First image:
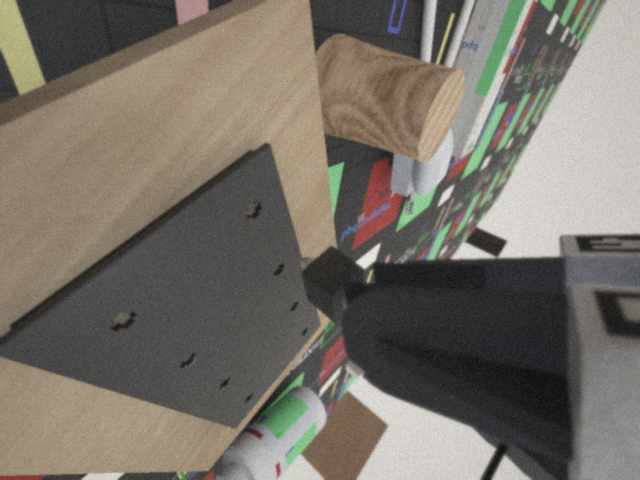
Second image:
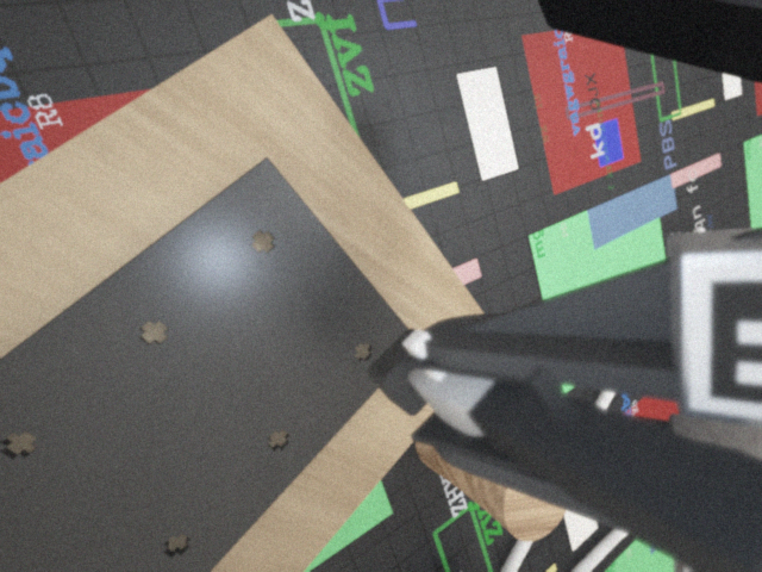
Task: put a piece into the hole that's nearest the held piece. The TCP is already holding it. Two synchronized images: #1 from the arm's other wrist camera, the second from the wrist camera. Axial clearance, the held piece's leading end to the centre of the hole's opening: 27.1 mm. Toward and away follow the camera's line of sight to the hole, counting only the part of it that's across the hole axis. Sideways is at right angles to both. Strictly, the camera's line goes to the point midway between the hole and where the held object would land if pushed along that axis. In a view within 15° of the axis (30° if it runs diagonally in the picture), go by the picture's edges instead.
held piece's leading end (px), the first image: (303,261)
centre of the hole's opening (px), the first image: (254,210)
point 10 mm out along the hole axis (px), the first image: (275,224)
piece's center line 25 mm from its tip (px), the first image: (374,317)
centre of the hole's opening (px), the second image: (363,352)
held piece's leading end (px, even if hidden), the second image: (391,359)
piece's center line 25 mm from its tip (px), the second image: (442,383)
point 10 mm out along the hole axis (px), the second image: (375,359)
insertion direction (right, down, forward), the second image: [-0.41, -0.07, 0.91]
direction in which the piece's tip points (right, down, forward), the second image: [-0.37, 0.00, 0.93]
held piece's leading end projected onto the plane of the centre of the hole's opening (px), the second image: (355,338)
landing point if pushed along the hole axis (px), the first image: (241,219)

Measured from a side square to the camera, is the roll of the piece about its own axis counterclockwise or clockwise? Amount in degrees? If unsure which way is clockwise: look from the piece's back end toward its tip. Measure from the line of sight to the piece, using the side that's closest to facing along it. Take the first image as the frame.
22 deg clockwise

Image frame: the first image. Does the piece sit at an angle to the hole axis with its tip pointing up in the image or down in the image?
up

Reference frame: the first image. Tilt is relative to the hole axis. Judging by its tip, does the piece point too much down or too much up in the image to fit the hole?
up

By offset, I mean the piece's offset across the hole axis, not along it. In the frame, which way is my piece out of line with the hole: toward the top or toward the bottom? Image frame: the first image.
bottom

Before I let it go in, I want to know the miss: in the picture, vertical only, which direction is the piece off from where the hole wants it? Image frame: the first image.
Down

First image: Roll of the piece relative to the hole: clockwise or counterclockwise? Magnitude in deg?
3 deg clockwise

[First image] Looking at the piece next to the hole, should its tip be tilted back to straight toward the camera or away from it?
Its tip should be tilted back toward the camera.

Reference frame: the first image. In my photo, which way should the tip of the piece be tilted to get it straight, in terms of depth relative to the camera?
Toward the camera

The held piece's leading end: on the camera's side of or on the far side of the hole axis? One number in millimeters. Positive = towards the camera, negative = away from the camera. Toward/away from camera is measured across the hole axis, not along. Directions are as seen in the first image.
3.1

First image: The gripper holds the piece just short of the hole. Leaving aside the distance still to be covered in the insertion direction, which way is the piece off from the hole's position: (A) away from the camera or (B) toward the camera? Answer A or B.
B

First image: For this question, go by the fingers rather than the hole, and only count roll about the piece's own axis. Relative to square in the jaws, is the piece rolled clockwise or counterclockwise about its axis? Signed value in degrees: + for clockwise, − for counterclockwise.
-30
